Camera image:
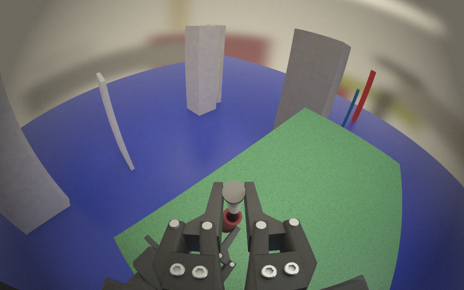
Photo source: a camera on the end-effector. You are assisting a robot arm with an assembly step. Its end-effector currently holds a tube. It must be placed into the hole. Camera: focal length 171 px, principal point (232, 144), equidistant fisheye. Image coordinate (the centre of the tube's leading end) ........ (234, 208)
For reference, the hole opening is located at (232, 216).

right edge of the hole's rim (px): (238, 216)
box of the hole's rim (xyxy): [226, 210, 238, 221]
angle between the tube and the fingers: 53°
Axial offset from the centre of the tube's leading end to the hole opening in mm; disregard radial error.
Can't tell exactly at this size: roughly 0 to 15 mm. A closer look would settle it.
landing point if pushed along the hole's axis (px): (231, 212)
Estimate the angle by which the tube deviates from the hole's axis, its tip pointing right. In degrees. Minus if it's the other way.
13
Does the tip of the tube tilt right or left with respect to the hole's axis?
right
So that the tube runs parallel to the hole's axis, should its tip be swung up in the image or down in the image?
down
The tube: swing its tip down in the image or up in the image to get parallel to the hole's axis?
down
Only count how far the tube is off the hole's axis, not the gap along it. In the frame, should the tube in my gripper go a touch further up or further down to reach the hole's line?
down
